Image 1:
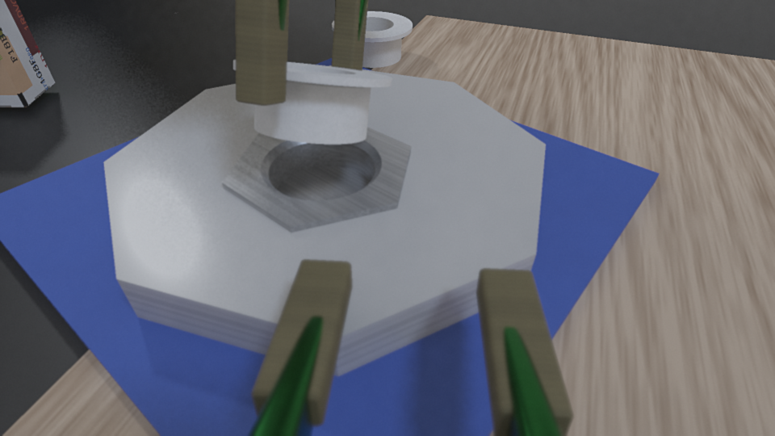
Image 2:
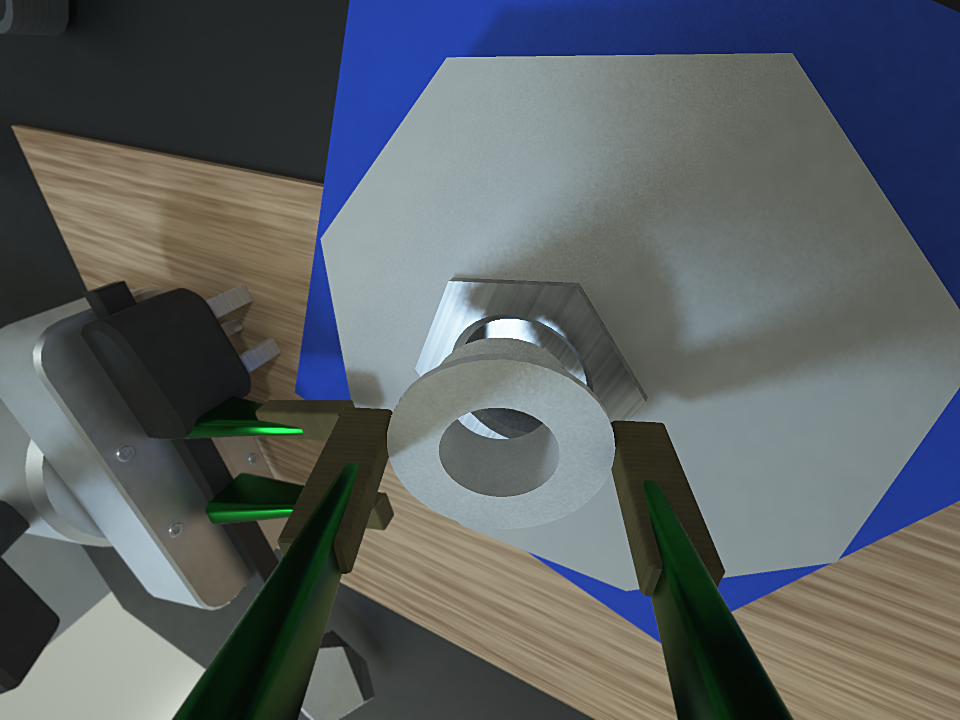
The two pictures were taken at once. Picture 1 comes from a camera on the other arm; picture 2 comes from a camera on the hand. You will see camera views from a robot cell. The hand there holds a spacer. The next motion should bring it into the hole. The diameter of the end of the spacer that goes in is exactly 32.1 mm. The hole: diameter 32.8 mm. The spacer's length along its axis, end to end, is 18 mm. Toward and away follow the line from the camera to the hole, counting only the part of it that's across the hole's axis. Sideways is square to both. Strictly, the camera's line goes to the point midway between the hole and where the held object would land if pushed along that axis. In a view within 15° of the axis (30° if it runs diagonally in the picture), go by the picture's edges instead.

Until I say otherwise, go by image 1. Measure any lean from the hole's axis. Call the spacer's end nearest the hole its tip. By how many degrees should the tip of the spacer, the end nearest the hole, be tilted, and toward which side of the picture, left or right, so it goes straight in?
9° to the right
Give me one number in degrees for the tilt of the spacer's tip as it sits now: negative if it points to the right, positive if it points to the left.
+9°
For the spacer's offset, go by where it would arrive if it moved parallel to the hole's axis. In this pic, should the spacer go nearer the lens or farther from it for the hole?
Nearer
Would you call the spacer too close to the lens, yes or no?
No
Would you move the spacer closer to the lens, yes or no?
Yes
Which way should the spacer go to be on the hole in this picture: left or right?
right
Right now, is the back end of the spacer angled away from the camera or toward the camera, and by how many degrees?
Away from the camera, 19 degrees
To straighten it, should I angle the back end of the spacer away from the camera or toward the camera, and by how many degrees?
Toward the camera, 19 degrees
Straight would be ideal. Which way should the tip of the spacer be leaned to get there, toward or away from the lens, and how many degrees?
Away from the lens, 19°
